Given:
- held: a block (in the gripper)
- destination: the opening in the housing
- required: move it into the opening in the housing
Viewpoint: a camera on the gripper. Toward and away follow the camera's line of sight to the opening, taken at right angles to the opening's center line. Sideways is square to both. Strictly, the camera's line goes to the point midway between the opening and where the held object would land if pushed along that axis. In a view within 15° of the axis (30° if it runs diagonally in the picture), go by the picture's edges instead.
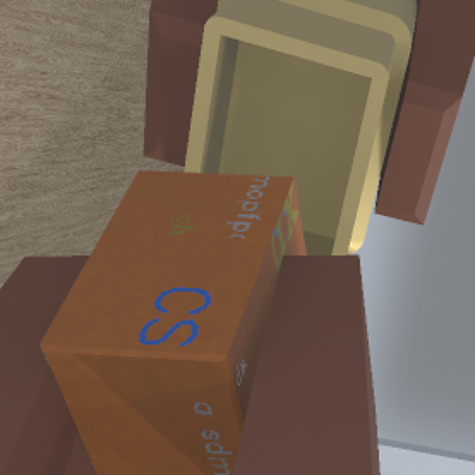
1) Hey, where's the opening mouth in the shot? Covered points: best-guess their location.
[276, 167]

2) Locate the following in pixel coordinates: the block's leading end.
[239, 271]

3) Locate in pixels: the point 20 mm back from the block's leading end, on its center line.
[169, 447]

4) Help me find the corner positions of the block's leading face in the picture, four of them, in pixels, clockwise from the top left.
[140, 167], [295, 174], [324, 359], [193, 351]

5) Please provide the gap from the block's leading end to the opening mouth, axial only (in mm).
12.7 mm

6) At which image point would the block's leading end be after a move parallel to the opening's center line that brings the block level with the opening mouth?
[263, 216]

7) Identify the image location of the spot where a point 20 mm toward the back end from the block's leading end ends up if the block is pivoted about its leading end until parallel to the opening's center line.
[186, 391]

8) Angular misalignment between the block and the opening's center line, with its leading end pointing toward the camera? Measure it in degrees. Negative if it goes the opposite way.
16

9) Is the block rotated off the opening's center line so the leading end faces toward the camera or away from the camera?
toward

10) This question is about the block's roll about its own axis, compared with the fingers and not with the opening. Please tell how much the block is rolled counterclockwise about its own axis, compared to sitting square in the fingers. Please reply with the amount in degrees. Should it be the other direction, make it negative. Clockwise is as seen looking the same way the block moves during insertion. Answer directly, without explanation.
1

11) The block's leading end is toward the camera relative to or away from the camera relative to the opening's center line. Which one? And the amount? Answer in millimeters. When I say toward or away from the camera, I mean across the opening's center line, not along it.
away, 5.0 mm

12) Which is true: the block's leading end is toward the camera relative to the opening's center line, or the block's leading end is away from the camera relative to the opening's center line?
away

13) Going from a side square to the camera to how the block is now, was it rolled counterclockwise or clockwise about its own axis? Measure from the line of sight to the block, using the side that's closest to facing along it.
counterclockwise

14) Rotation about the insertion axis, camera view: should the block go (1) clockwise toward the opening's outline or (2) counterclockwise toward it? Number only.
1

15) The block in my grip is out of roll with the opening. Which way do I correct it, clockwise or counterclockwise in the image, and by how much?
Clockwise, by 16°.

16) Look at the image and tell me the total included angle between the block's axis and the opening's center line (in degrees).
16°
